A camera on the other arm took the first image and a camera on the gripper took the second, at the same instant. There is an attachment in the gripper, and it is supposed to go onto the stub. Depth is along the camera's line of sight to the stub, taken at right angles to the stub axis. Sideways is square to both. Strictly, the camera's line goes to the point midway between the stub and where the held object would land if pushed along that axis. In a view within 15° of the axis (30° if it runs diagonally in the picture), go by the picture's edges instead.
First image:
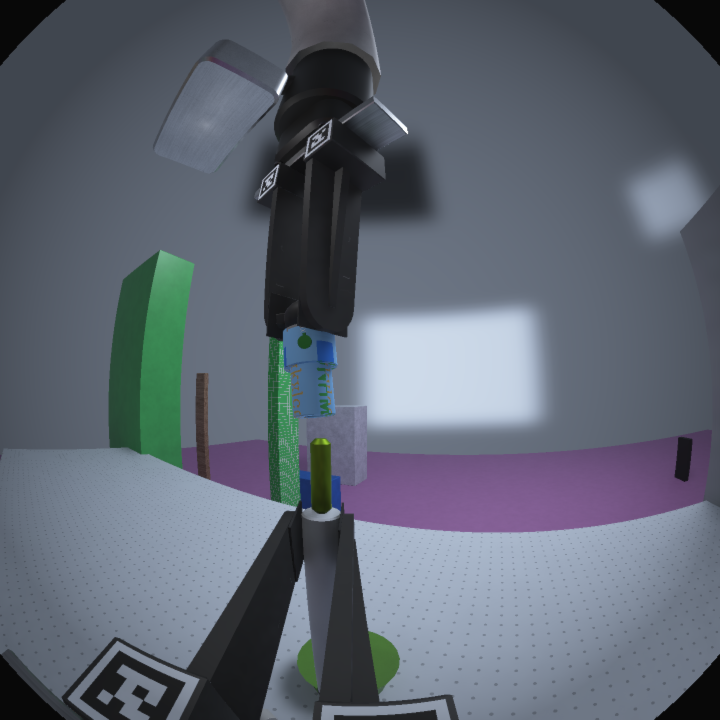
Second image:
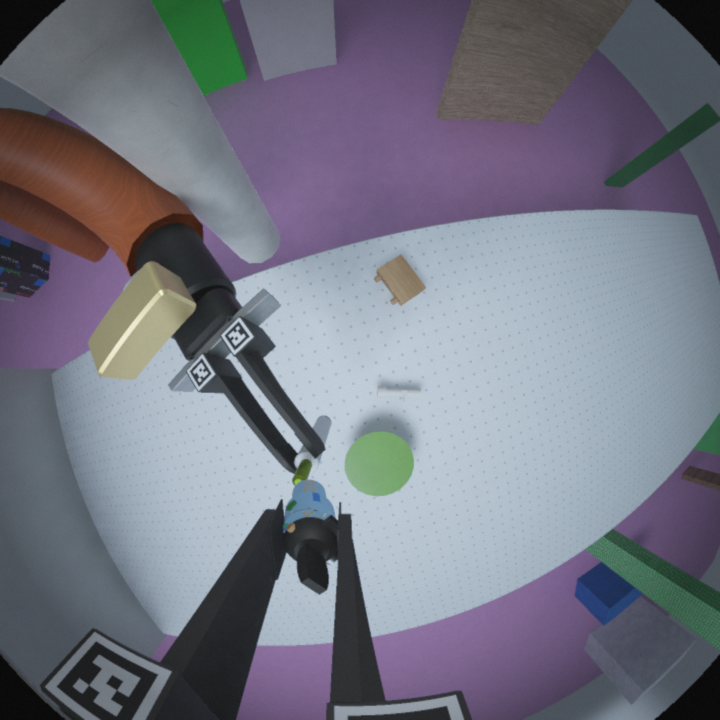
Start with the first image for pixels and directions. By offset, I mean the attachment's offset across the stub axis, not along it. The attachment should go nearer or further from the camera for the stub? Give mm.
Nearer, 5.8 mm.
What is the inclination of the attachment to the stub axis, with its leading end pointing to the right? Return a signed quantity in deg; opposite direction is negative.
5
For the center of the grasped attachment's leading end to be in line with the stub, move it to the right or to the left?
right
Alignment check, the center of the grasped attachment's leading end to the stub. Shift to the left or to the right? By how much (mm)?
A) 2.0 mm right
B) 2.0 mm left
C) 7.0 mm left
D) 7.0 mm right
A
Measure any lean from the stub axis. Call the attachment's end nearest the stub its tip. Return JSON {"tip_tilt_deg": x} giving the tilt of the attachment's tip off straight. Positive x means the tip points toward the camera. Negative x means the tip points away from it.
{"tip_tilt_deg": 6}
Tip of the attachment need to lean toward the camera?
No
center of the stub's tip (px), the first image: x=320, y=438
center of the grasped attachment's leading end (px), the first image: x=314, y=416
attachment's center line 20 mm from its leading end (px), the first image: x=310, y=360
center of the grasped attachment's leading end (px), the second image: x=309, y=494
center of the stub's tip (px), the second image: x=298, y=482
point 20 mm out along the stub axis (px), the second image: x=290, y=502
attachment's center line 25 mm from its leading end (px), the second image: x=310, y=523
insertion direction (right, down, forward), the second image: [-0.03, 0.00, 1.00]
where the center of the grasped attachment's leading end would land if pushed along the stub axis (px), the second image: x=311, y=487
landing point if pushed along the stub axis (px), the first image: x=314, y=436
